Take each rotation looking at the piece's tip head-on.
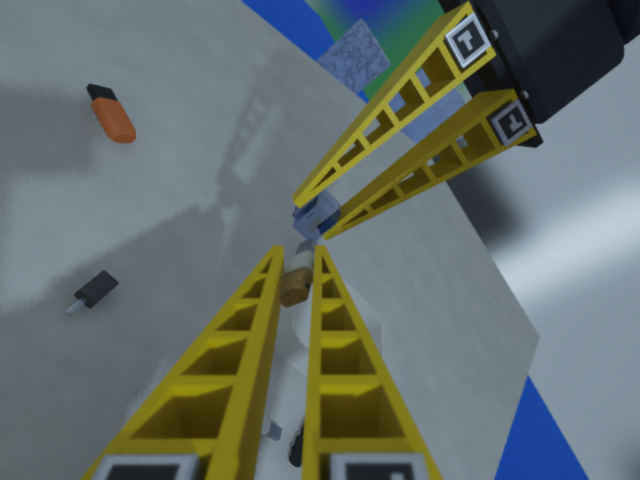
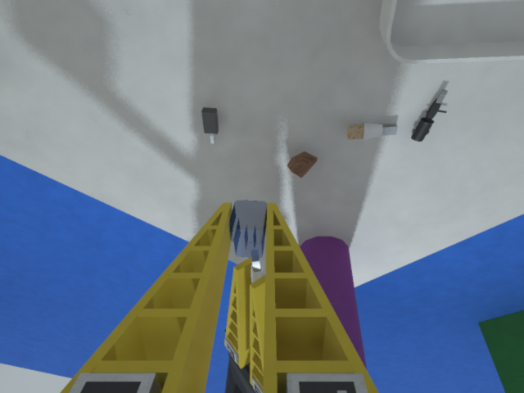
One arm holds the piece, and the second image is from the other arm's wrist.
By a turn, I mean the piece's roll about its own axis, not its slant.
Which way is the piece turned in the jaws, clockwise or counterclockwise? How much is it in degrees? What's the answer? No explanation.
Clockwise, 30.8°

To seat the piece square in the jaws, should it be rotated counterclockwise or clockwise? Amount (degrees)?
Counterclockwise, 30.8°
